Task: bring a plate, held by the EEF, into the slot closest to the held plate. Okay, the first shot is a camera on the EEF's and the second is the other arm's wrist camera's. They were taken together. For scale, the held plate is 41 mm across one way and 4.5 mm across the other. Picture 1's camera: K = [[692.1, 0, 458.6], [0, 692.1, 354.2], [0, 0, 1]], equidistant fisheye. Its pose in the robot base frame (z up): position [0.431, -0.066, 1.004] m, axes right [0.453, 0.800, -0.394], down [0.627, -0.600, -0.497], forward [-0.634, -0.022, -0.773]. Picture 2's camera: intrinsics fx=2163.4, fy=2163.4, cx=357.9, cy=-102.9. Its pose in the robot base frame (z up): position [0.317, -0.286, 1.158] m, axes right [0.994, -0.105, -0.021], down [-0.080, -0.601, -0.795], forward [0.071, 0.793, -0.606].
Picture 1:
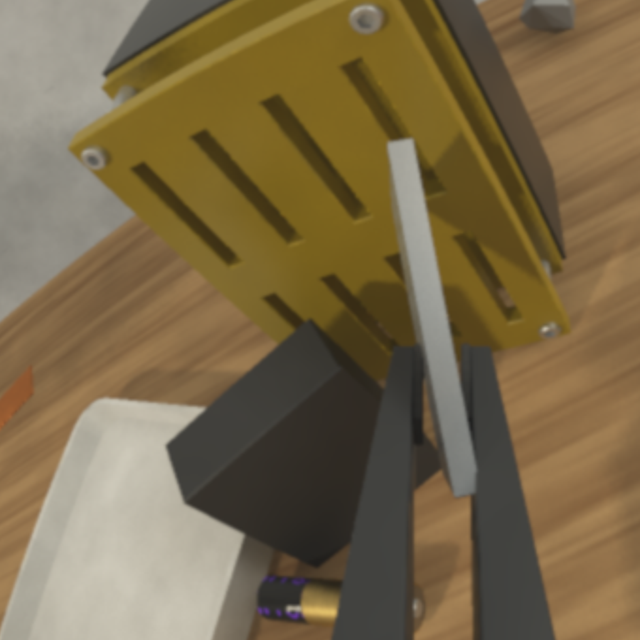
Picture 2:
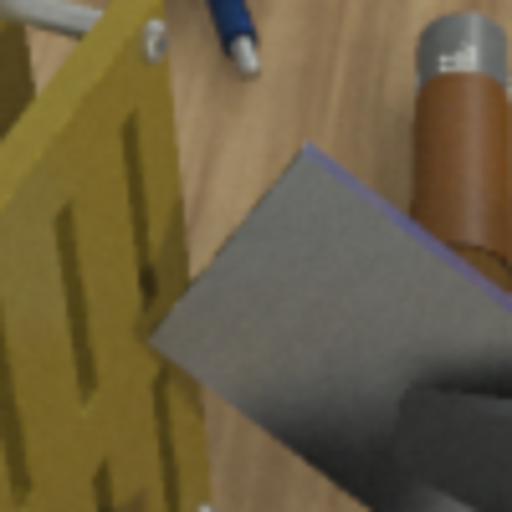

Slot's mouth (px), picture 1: [396, 133]
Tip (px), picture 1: [400, 176]
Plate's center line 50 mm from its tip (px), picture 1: [446, 419]
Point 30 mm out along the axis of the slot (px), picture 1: [389, 232]
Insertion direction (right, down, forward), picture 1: [-0.01, -0.84, 0.55]
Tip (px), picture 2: [225, 241]
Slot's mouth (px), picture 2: [141, 217]
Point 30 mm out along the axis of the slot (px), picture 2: [321, 271]
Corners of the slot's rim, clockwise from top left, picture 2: [137, 107], [158, 298], [144, 320], [121, 128]
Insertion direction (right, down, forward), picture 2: [-0.92, -0.22, 0.32]
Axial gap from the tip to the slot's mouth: 13.7 mm
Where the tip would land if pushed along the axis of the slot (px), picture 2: [144, 217]
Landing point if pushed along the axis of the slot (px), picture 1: [403, 135]
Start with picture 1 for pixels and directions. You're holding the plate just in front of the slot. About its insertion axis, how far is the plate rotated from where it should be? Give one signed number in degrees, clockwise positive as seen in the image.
+24.4°
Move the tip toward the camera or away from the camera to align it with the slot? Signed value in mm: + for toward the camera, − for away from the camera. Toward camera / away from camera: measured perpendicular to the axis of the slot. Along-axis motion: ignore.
0.4
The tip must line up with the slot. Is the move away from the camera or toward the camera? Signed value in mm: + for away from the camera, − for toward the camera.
-0.4
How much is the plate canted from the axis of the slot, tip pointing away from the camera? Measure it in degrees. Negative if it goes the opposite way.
-28.4
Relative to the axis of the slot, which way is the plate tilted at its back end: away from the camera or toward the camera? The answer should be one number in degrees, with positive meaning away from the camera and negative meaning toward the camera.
28.4
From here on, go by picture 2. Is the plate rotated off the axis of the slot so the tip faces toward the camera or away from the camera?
Toward
